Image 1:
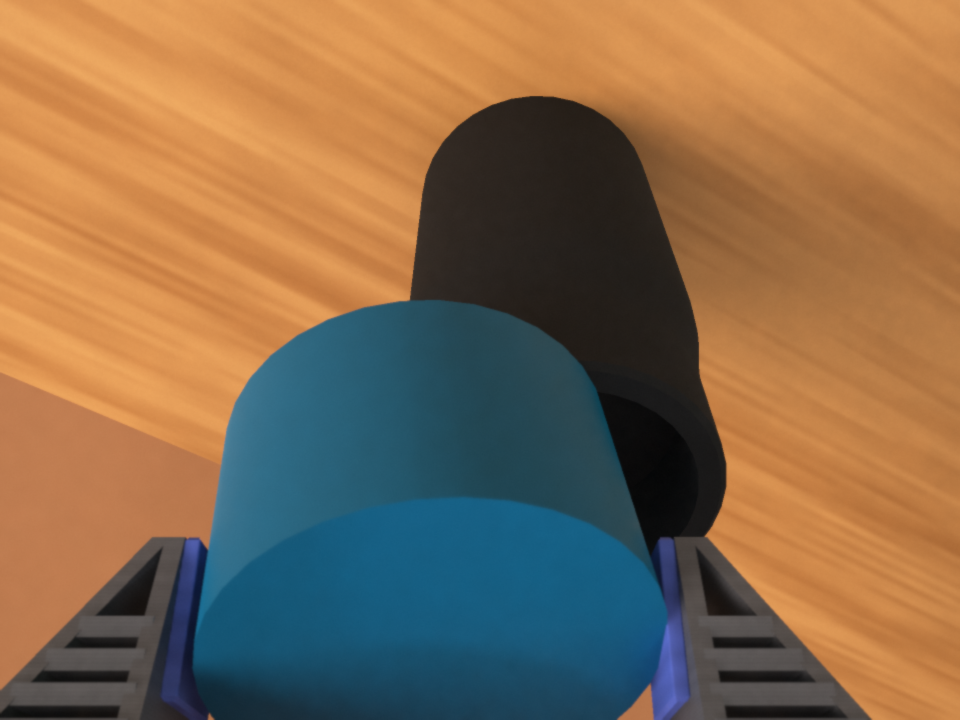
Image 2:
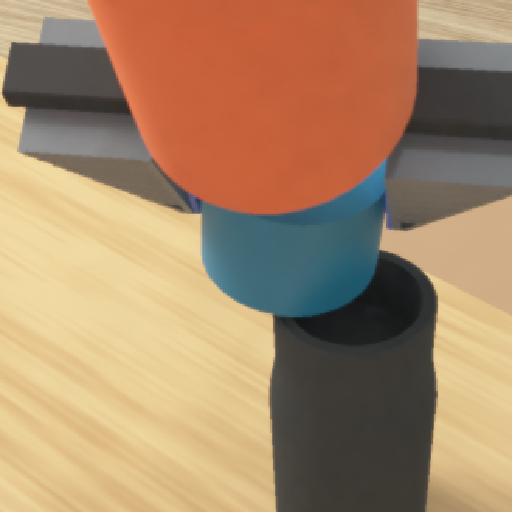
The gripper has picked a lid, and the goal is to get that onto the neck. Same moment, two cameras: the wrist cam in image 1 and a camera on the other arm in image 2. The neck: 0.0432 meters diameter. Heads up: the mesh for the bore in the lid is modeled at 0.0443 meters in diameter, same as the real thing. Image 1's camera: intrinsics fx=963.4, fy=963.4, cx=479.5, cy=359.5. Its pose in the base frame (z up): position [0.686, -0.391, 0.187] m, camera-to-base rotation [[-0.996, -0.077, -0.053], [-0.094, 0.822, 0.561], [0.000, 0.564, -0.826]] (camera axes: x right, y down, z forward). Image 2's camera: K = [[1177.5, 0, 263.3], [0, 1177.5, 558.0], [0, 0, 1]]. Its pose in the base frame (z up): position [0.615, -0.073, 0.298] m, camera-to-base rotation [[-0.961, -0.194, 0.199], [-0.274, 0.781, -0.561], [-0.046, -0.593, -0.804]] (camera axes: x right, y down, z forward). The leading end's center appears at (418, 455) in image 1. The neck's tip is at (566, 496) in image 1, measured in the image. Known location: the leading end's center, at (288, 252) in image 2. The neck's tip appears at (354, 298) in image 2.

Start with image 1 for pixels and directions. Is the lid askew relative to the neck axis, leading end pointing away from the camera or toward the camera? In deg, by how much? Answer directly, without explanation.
Toward, 3°
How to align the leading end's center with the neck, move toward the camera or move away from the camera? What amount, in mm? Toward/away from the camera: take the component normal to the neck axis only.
Away, 11.3 mm
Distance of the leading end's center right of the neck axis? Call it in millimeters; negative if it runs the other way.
-18.9
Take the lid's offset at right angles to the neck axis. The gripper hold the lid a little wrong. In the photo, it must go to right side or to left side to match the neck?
Right side
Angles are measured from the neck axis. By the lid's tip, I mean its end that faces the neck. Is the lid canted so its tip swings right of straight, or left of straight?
Left
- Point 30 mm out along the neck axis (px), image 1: (586, 684)
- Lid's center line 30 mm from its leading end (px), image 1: (436, 661)
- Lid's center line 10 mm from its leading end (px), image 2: (291, 223)
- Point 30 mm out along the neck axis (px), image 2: (356, 202)
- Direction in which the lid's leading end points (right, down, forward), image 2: [-0.05, 0.53, 0.85]
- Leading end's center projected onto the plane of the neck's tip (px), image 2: (289, 265)
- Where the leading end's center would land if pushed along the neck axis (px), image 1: (420, 433)
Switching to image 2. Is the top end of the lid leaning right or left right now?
Right
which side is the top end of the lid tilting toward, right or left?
right
